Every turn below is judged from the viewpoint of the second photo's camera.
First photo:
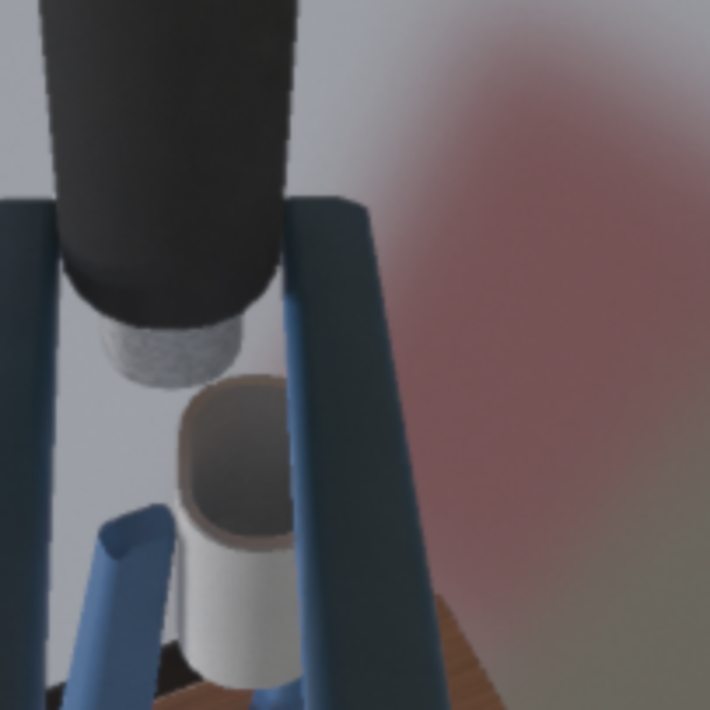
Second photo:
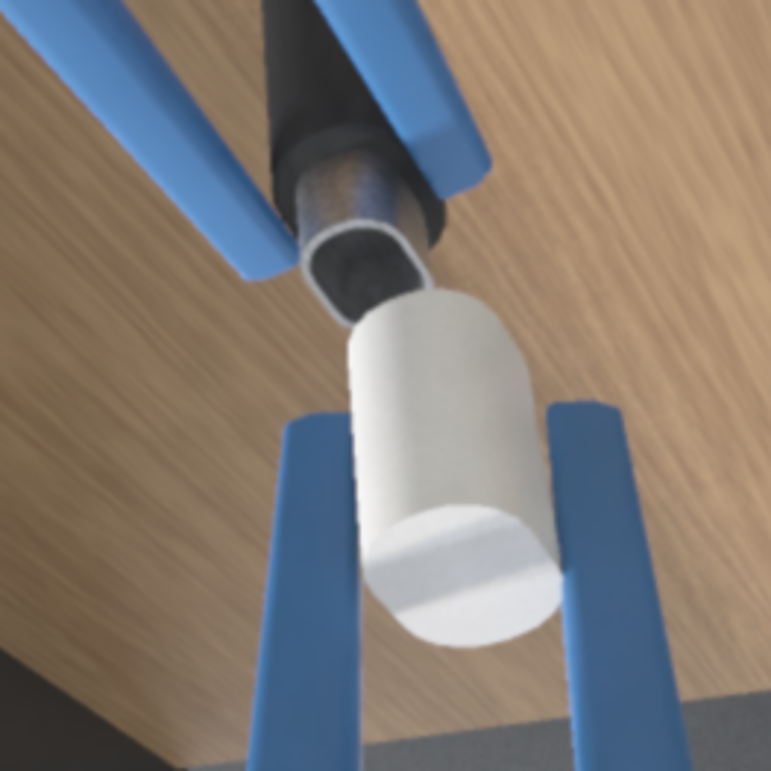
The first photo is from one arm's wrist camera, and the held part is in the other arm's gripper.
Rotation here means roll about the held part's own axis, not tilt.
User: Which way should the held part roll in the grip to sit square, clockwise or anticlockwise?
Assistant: Clockwise
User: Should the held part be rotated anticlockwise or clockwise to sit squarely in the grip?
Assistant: Clockwise
